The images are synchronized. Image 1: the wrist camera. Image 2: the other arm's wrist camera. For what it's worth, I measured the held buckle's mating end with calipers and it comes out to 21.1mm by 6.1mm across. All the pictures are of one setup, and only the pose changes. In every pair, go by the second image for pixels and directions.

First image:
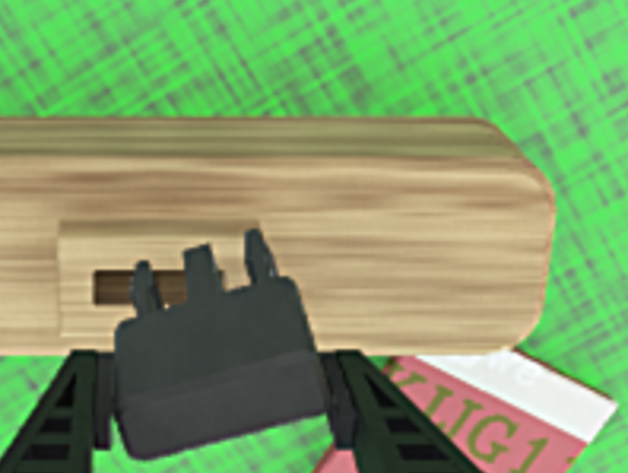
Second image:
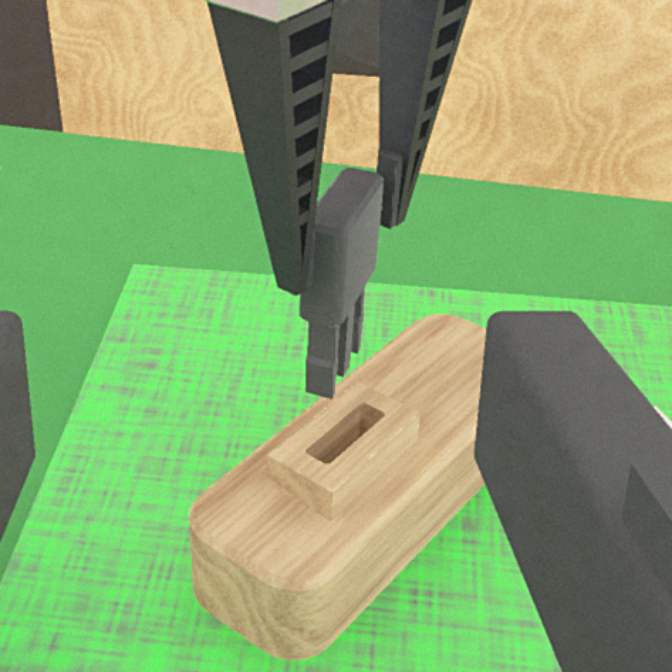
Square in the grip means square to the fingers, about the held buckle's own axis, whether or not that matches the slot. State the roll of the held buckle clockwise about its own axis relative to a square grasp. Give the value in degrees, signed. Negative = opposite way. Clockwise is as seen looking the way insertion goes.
-17
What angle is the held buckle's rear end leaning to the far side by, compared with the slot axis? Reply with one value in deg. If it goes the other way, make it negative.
0
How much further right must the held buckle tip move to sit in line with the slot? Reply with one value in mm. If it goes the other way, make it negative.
4
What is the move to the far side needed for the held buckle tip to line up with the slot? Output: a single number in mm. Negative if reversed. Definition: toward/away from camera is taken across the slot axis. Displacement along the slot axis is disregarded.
-10

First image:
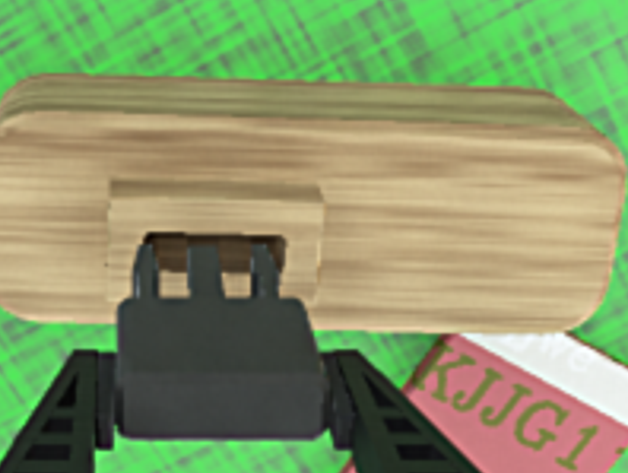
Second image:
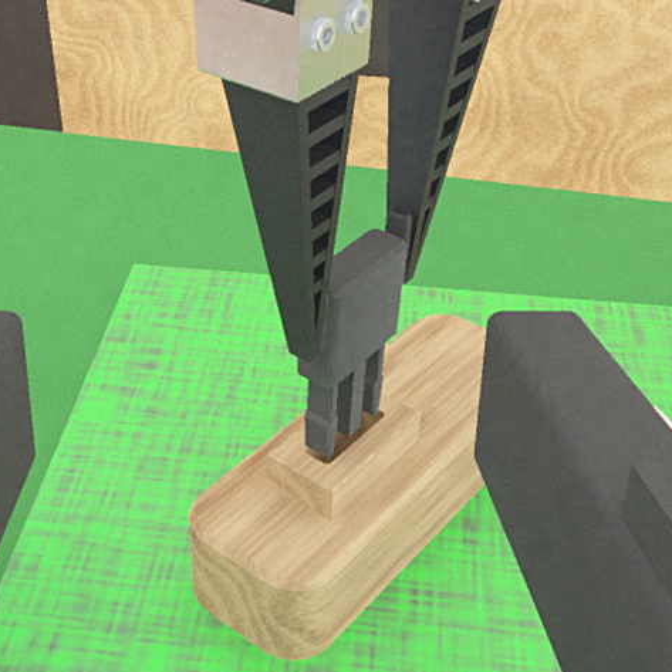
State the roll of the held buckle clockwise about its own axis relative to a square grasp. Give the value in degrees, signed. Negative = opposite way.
0
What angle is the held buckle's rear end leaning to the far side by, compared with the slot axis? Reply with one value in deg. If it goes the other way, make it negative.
0
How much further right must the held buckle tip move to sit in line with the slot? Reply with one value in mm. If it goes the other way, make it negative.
1
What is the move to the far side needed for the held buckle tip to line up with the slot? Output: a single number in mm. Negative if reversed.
2

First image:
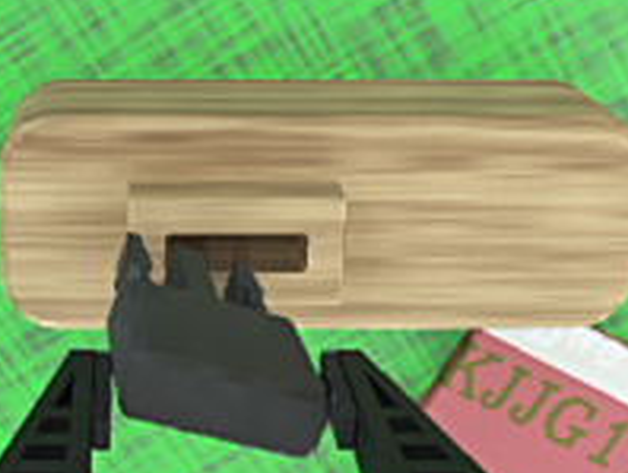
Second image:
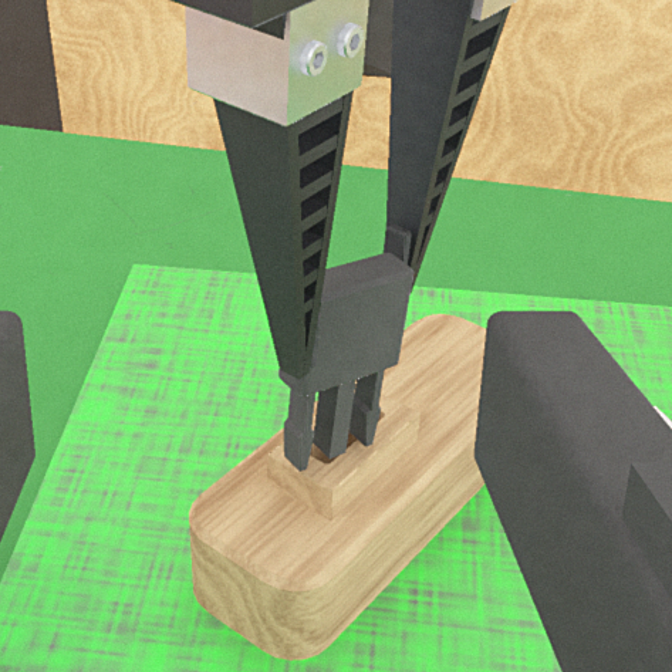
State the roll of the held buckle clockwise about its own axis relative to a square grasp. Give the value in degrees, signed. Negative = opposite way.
18
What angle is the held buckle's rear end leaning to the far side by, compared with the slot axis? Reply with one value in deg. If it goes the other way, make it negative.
4
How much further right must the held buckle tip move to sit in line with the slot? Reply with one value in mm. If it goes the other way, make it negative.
3
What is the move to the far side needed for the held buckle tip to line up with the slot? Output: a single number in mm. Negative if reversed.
7

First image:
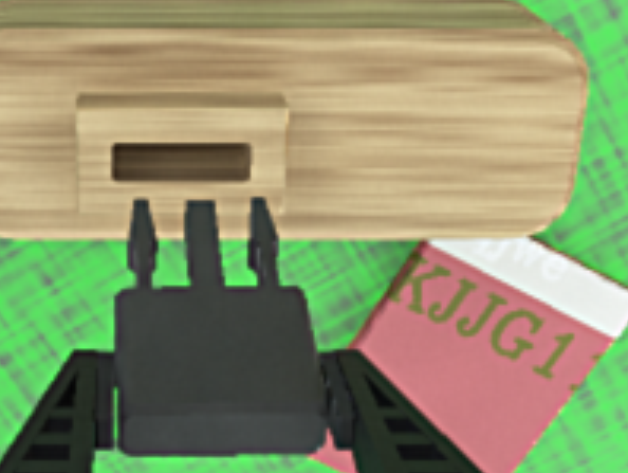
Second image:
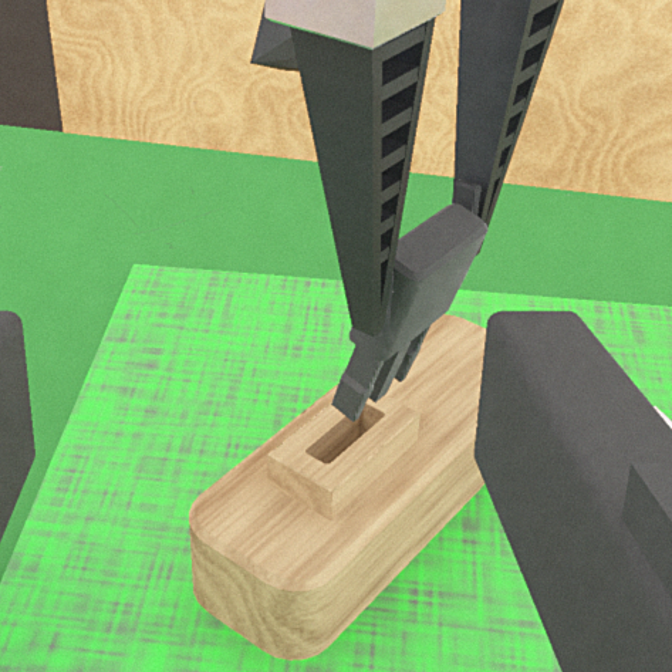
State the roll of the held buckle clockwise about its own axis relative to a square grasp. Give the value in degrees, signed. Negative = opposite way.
0
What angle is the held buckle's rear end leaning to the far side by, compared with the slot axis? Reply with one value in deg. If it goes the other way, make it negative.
-7
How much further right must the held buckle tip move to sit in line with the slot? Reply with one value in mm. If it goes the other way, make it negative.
-4
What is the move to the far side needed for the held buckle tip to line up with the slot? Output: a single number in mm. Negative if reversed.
0

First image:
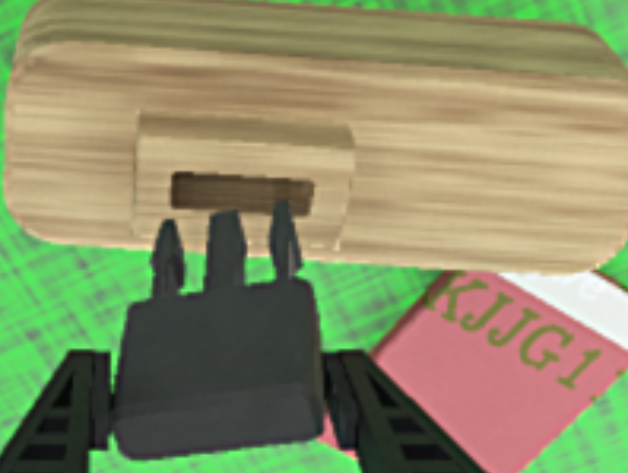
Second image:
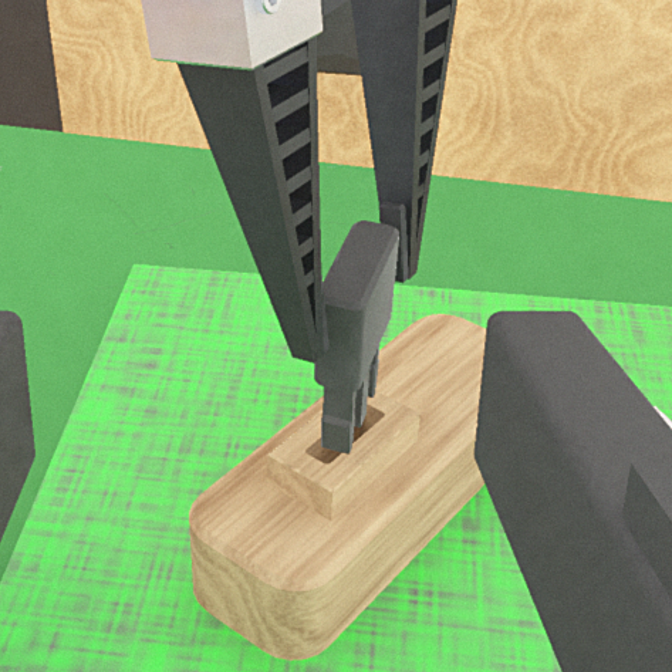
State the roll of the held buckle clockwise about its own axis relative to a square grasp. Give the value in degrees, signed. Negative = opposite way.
-15
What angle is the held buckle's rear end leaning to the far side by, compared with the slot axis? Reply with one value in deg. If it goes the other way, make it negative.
-6
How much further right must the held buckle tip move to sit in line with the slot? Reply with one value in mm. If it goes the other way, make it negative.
0
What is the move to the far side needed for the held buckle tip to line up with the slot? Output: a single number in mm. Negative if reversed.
3

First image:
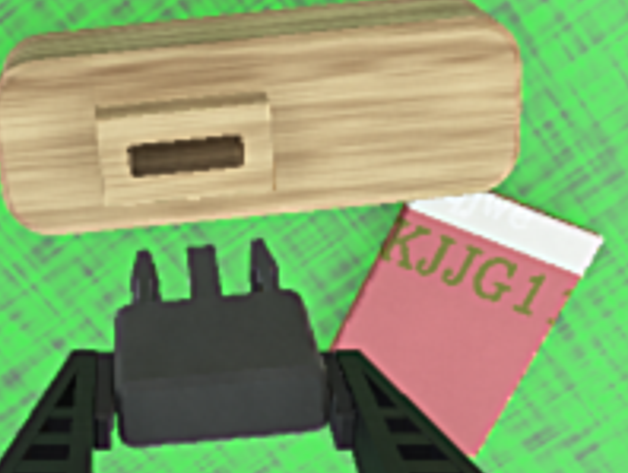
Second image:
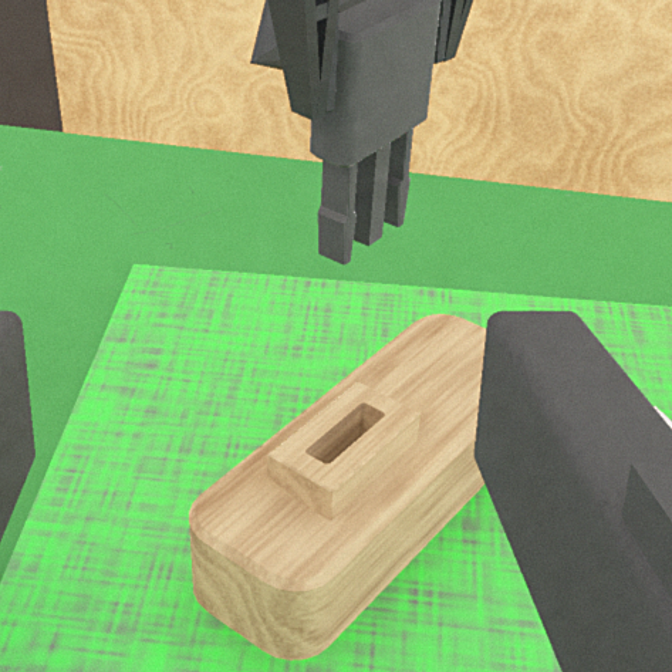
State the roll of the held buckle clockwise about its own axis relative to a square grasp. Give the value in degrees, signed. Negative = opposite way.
-6
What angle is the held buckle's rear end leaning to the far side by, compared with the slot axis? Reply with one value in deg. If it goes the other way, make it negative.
0
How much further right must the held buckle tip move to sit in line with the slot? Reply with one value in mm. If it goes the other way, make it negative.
0
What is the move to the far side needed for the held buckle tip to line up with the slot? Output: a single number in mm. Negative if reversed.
0
